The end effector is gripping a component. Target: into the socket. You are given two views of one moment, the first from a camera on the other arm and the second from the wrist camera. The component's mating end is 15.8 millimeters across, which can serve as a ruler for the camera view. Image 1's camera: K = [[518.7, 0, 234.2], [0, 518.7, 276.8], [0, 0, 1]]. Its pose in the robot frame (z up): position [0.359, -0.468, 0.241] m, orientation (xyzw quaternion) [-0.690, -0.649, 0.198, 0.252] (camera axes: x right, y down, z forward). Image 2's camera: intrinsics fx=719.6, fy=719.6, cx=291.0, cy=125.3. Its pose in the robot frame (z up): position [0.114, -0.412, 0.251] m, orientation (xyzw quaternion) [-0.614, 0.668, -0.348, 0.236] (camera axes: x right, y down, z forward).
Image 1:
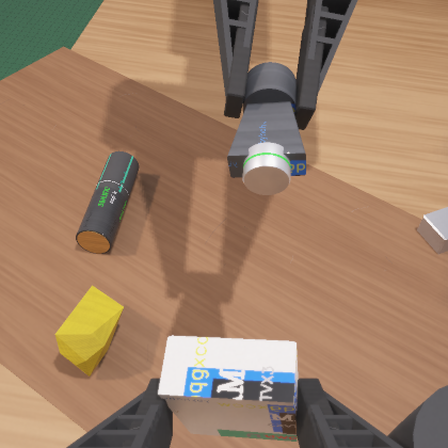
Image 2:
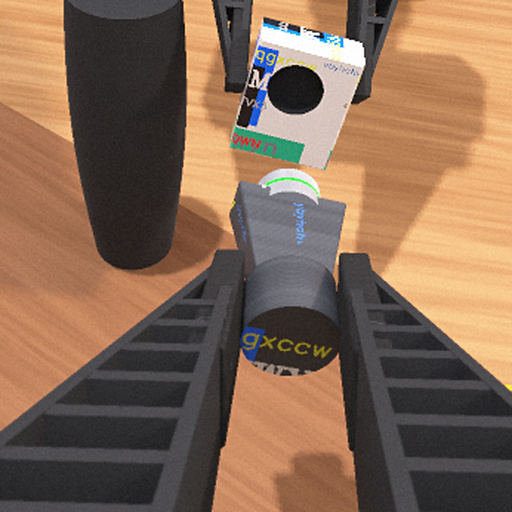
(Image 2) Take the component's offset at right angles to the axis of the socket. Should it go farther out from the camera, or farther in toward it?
Farther out from the camera, 5 mm.

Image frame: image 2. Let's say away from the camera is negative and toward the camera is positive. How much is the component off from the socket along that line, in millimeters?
+5 mm

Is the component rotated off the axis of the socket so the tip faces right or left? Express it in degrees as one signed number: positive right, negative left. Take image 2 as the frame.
-2

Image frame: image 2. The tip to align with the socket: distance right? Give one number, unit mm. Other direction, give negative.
1

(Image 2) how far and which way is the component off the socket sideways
1 mm left

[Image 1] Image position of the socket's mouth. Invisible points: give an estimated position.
(243, 357)

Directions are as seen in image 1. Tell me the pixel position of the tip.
(266, 181)

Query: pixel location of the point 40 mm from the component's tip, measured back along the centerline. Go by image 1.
(269, 94)

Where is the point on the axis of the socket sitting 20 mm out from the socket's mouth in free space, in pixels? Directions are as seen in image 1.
(249, 294)

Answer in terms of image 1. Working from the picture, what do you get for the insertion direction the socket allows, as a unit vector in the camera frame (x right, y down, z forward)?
[-0.10, 0.87, -0.48]

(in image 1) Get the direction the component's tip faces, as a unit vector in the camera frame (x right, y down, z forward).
[-0.06, 0.88, -0.48]

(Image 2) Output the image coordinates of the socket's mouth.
(295, 90)

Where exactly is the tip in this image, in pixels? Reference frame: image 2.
(287, 193)

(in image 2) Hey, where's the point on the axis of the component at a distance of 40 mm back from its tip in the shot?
(290, 318)

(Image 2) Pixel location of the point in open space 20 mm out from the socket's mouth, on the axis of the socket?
(294, 124)

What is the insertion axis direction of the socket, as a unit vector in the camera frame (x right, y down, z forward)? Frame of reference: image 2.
[0.02, -0.53, 0.85]

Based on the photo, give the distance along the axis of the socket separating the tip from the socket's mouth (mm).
60 mm

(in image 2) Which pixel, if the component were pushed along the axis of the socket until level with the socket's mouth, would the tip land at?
(291, 76)

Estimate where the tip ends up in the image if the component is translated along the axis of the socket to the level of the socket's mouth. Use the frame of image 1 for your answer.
(251, 352)

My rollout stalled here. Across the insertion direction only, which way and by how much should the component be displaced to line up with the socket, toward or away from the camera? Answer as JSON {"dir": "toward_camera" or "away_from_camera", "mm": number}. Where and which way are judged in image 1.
{"dir": "away_from_camera", "mm": 5}

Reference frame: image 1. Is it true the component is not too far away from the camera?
Yes
